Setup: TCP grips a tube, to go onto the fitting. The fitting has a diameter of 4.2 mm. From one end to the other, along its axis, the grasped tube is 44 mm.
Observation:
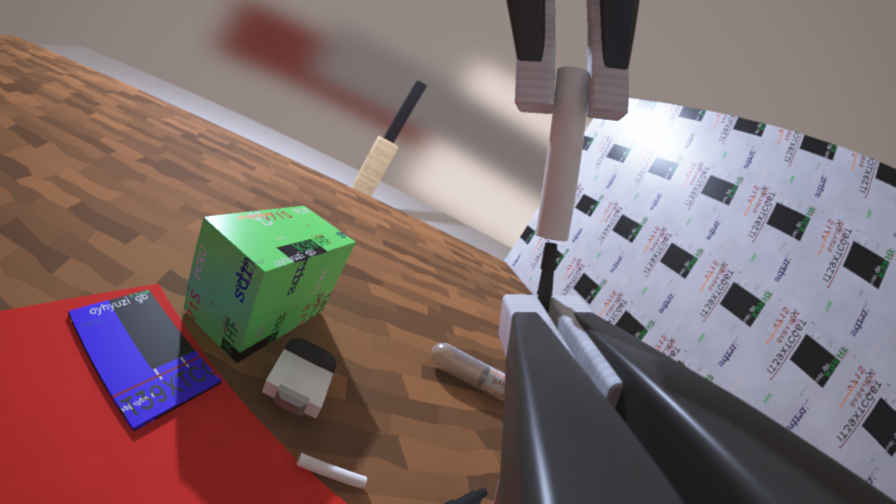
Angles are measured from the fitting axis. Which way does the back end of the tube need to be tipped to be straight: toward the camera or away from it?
The back end needs to be tipped toward the camera.

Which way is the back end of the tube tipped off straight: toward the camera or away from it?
The back end is tipped away from the camera.

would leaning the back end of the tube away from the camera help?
no

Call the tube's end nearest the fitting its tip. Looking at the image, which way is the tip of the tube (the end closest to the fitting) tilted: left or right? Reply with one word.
left
